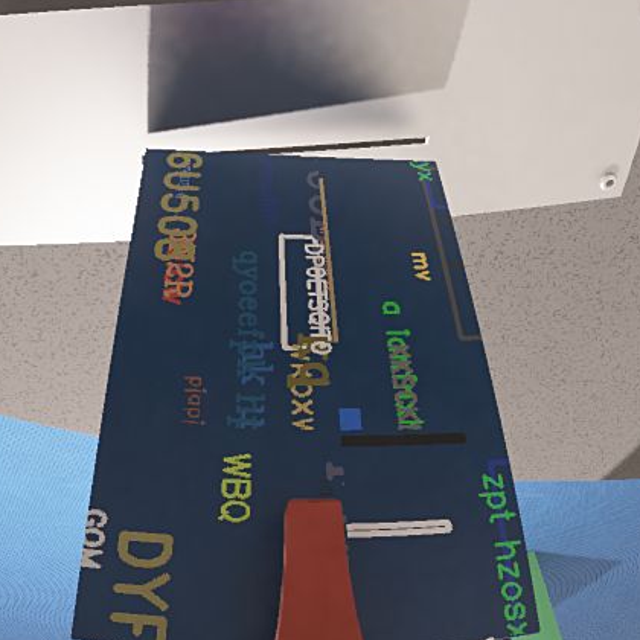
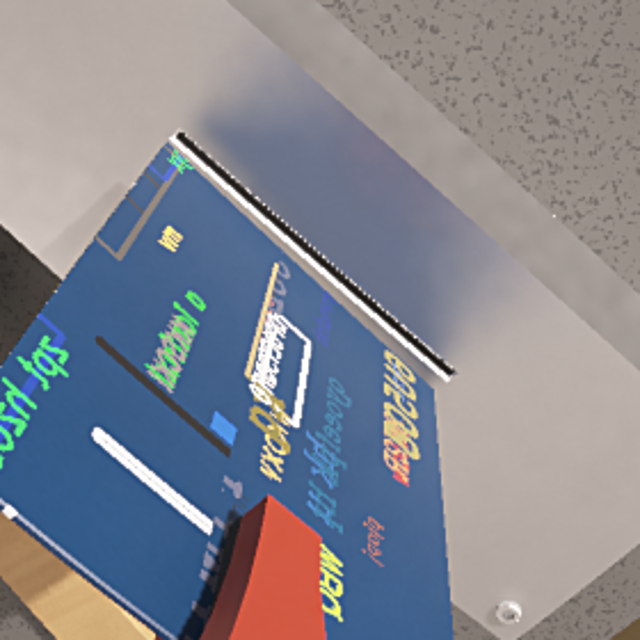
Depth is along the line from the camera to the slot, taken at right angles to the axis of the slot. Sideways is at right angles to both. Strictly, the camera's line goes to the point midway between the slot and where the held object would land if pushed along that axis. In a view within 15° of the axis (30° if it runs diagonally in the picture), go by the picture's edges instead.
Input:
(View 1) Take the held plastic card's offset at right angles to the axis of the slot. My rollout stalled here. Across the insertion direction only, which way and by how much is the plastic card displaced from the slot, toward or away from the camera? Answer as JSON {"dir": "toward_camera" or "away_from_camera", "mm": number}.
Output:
{"dir": "toward_camera", "mm": 1.4}
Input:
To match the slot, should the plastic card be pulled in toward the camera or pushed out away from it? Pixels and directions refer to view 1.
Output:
Pushed out
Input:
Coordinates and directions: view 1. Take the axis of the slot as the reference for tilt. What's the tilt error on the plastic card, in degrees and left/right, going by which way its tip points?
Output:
6.3° right
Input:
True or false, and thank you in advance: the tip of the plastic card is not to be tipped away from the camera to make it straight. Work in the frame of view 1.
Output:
False
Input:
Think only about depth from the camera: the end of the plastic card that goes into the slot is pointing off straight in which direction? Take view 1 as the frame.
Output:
Toward the camera
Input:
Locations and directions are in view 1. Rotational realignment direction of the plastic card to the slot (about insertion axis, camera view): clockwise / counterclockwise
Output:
counterclockwise
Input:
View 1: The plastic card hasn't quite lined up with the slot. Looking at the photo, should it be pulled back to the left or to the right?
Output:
It should be pulled back to the left.
